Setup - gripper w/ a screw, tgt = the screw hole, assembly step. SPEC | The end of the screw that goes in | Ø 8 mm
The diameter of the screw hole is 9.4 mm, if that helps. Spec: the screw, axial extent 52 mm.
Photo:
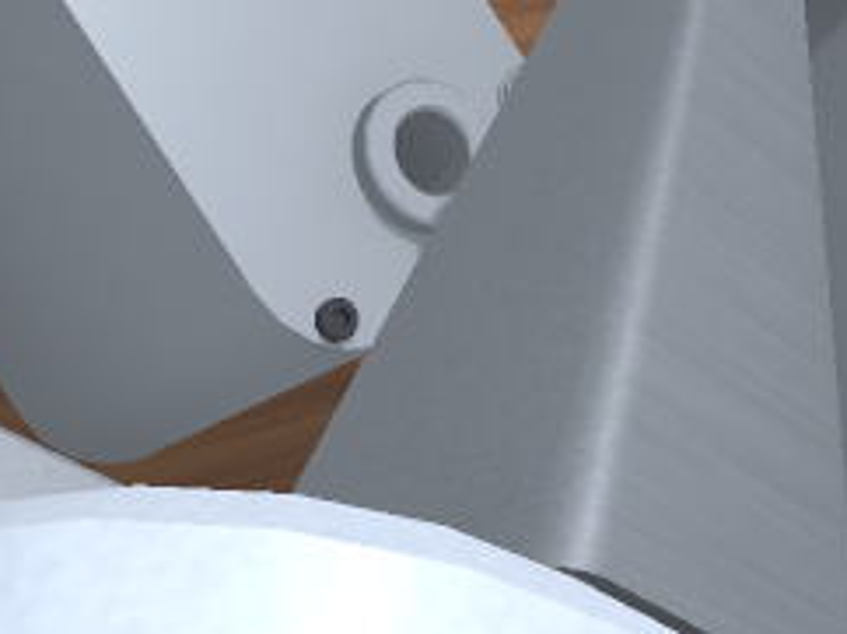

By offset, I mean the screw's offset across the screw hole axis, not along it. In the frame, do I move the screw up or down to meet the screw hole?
up
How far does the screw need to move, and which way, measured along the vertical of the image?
0.7 mm toward the top
